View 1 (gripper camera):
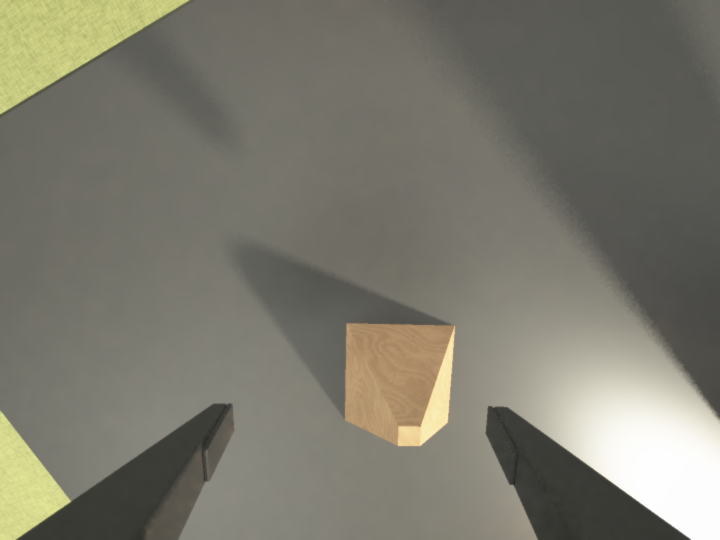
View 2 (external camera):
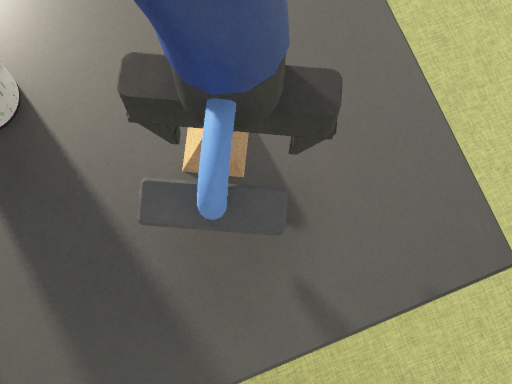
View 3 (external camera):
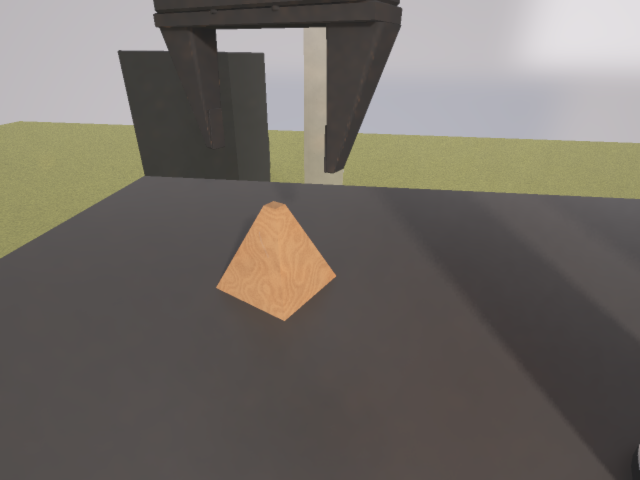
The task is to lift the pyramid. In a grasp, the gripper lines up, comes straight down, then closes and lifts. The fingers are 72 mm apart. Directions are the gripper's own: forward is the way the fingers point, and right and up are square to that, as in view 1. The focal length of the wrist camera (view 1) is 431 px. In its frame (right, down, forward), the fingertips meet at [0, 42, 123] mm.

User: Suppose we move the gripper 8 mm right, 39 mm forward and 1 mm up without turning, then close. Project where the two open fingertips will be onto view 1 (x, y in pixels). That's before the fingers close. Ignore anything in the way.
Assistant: [285, 356] and [479, 358]

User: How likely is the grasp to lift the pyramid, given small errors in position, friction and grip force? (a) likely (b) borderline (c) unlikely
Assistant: c

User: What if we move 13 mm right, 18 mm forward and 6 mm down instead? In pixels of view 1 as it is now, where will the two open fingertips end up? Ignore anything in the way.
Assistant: [290, 402] and [509, 404]

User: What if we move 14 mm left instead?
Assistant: [187, 415] and [438, 417]

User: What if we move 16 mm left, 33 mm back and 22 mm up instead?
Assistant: [98, 409] and [461, 413]

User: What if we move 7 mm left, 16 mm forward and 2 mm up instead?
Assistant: [226, 383] and [450, 385]

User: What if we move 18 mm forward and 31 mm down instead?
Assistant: [254, 467] and [465, 470]

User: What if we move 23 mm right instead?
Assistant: [314, 417] and [567, 420]
